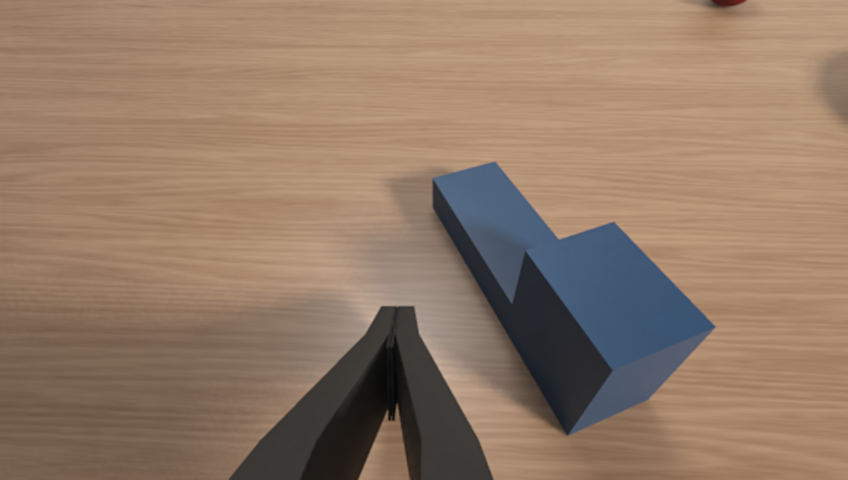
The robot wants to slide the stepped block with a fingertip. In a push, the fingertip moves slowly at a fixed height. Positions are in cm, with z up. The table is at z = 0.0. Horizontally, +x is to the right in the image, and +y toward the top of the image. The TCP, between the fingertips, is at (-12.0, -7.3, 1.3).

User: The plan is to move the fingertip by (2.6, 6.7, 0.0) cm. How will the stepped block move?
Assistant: It slides, and turns clockwise by about 10° (seen from above).

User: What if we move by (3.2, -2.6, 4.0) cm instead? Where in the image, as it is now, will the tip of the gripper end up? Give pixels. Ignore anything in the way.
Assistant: (530, 346)

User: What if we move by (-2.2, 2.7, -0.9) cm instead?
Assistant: (344, 287)

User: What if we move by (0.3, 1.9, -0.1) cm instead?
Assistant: (408, 291)

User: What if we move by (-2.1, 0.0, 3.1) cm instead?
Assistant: (315, 279)

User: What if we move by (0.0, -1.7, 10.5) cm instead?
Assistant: (343, 23)

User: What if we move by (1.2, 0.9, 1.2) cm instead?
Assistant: (435, 292)
